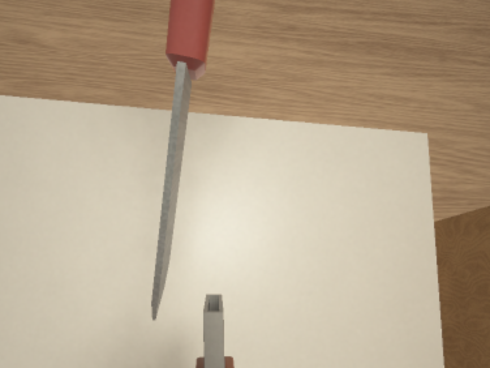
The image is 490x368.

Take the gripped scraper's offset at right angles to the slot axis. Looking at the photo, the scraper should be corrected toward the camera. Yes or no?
No
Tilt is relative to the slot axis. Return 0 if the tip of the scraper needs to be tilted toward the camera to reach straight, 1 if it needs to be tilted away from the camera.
0
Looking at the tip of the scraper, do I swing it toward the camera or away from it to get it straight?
Toward
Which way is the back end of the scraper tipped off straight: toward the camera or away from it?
The back end is tipped toward the camera.
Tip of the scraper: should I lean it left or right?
Right.
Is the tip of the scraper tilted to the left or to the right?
The tip is tilted to the left.
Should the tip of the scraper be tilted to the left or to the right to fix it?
The tip should be tilted to the right.
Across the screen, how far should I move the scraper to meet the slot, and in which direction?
19.0 mm to the right
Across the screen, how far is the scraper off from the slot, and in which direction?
19.0 mm to the left
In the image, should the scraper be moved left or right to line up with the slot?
Right
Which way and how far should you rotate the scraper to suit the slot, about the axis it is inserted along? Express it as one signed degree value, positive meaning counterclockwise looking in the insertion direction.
-3°
